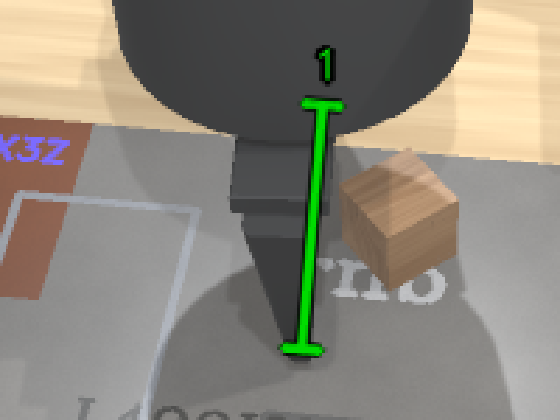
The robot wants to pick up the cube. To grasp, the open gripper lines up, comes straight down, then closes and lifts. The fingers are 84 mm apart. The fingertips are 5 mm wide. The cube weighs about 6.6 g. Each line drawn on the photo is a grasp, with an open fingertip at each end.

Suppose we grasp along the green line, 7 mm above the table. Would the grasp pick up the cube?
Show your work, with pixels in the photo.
Open fingertips: [301, 349] and [322, 105]
Way in: clear.
Between the pads: nothing. They close 5 mm to the side of it.
Answer: No
